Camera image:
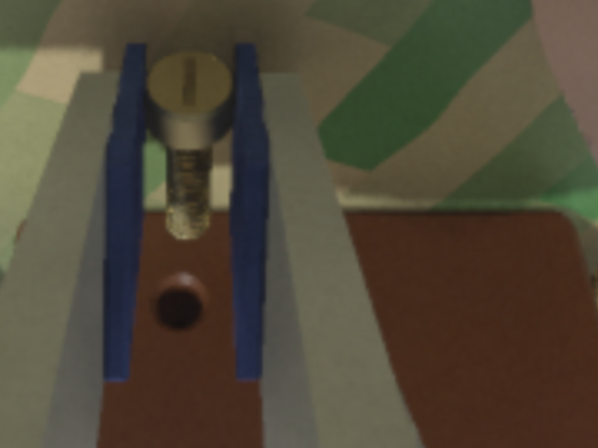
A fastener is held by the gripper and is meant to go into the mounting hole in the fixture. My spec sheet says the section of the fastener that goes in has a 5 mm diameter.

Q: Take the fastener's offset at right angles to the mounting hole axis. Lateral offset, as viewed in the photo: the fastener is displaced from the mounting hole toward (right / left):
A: Right
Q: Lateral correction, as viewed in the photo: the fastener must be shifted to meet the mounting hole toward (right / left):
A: Left
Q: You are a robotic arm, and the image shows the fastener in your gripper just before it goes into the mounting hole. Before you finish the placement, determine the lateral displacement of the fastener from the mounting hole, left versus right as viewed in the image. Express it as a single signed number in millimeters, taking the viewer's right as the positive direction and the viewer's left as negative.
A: +0.8 mm
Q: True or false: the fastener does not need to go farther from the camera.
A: True
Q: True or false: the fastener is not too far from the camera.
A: False
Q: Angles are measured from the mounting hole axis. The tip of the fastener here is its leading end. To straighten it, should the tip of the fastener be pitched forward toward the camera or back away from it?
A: The tip should be pitched back away from the camera.
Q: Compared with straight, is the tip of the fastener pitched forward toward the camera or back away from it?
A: The tip is pitched forward toward the camera.
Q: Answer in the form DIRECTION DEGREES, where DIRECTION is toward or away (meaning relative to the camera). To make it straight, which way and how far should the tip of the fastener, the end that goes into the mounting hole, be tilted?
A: away 7
